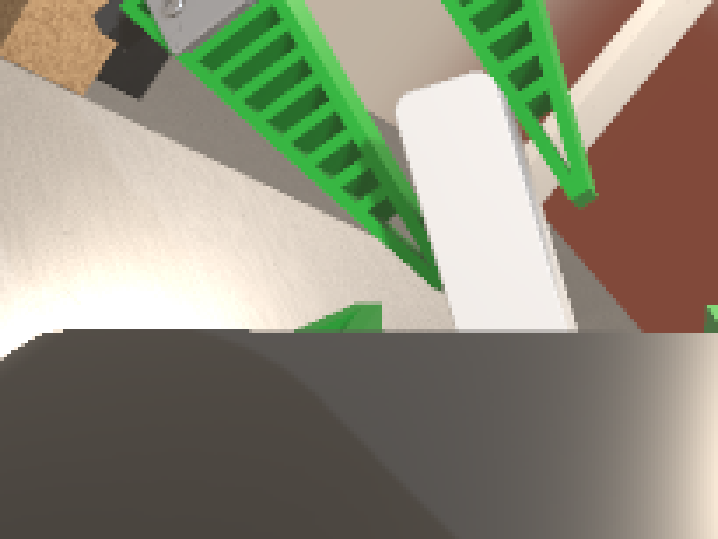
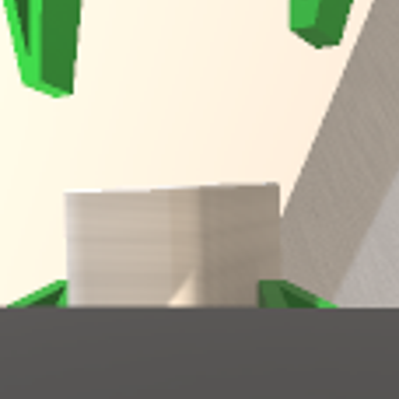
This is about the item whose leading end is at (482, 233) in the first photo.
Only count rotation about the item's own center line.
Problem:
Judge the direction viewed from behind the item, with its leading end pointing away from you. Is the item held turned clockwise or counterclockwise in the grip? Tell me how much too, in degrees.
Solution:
counterclockwise, 16.9°
